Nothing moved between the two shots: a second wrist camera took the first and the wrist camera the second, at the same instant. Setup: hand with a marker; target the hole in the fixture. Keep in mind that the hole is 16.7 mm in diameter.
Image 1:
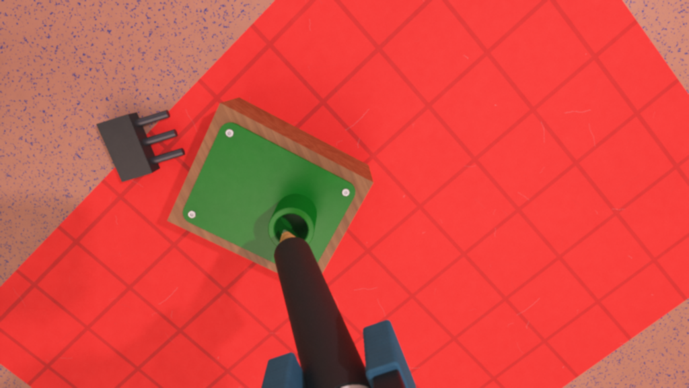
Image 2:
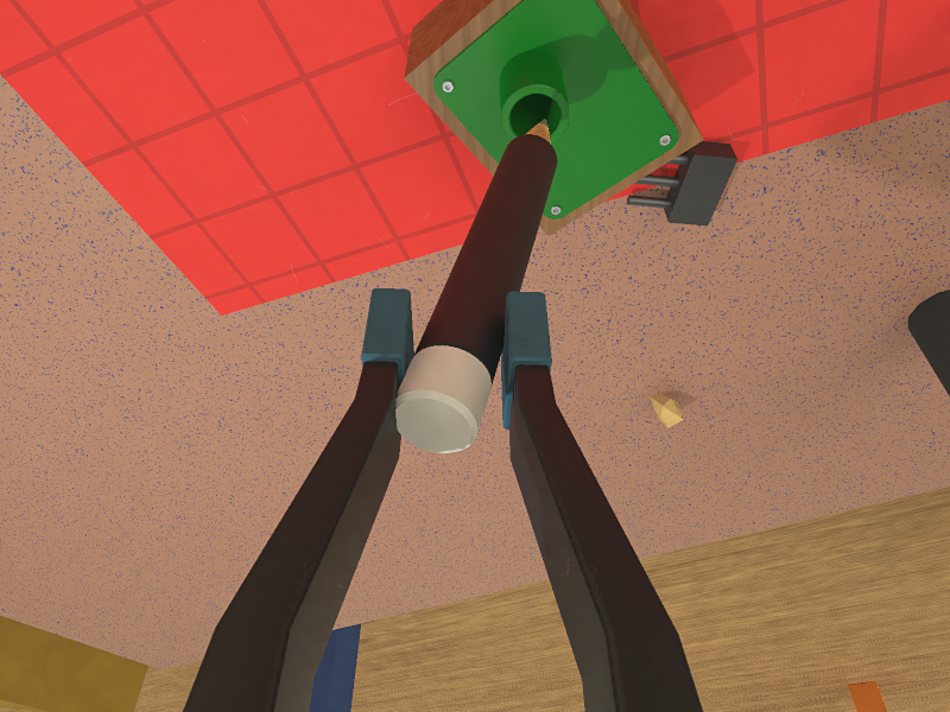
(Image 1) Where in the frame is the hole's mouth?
[291, 230]

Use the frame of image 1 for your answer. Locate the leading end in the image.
[284, 231]

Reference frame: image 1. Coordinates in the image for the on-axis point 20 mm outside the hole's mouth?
[286, 245]

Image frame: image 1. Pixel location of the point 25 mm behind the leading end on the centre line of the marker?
[291, 250]

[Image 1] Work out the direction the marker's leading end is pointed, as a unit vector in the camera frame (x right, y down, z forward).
[-0.24, -0.27, 0.93]

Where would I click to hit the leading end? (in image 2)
[544, 121]

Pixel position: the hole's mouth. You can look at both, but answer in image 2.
[535, 118]

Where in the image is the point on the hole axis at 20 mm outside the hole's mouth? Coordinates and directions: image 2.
[539, 150]

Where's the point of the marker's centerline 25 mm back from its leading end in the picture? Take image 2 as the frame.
[532, 154]

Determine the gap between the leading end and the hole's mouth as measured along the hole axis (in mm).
0.3 mm

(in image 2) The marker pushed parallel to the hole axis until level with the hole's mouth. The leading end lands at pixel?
[544, 121]

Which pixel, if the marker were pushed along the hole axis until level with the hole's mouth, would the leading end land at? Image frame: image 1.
[284, 230]

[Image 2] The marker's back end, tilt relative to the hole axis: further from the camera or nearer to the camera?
Nearer

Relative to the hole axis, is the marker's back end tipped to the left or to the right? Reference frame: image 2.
Left

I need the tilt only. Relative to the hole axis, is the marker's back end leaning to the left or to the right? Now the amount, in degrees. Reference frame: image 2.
Left, 11.3°

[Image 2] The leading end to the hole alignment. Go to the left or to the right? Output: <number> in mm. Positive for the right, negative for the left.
-2.9

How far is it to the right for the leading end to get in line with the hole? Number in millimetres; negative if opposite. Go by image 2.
-2.9

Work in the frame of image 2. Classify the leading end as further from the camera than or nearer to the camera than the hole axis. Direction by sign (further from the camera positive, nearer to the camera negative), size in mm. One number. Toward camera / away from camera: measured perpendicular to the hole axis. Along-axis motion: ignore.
1.4

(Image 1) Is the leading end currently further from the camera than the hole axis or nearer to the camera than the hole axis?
Further

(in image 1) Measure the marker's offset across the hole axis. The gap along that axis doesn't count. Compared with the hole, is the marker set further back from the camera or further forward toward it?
Further back
